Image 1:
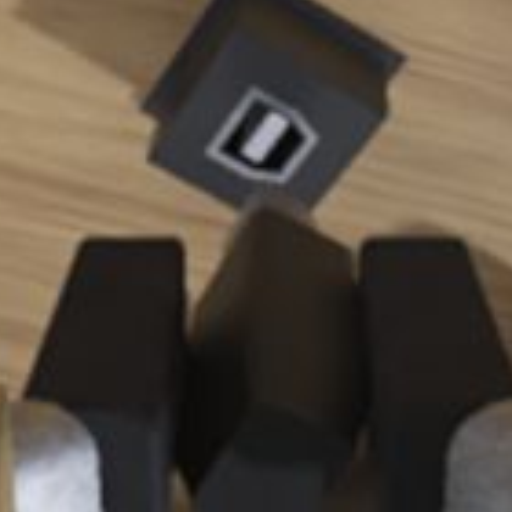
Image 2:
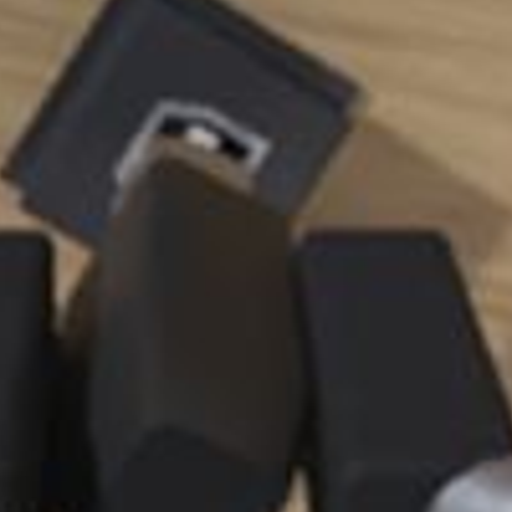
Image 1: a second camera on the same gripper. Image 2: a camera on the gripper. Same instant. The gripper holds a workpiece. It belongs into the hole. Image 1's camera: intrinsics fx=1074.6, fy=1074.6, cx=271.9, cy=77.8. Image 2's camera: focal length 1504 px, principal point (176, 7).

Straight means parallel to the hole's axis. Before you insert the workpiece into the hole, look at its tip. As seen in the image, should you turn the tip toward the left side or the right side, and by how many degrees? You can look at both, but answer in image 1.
The right side, 2 degrees
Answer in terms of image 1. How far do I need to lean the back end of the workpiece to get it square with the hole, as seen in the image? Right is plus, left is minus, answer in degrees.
-2°
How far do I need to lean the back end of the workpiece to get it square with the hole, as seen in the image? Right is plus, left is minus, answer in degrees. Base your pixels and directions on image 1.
-2°
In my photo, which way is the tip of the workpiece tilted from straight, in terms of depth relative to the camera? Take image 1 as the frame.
Away from the camera
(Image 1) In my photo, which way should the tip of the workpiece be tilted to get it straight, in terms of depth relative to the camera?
Toward the camera
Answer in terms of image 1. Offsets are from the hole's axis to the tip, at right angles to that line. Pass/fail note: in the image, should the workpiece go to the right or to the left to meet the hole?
To the left
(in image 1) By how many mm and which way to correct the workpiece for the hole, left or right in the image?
1.6 mm left
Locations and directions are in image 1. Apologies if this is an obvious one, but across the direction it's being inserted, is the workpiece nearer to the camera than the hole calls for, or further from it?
further
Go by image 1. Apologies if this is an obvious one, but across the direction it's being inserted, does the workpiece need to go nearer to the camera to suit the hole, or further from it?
nearer
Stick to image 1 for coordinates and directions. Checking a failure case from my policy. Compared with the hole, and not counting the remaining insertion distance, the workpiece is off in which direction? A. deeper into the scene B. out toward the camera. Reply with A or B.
A
